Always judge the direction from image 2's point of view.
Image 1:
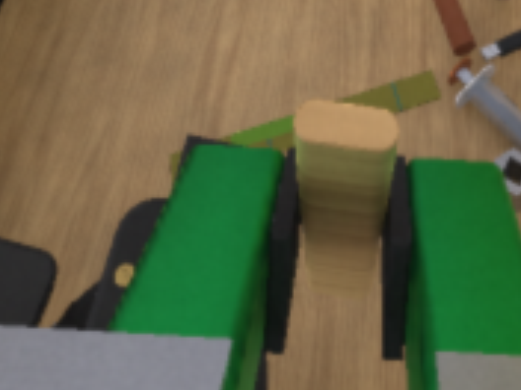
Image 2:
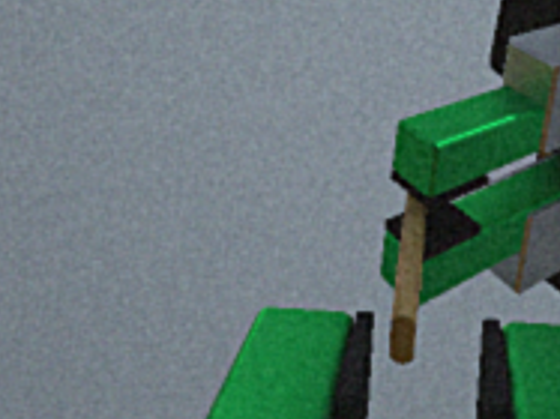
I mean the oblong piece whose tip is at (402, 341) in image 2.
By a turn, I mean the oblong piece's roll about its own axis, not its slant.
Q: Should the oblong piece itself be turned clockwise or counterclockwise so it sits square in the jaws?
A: Clockwise

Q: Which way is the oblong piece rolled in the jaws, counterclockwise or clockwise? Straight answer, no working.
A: Counterclockwise

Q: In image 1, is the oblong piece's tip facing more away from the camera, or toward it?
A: Away
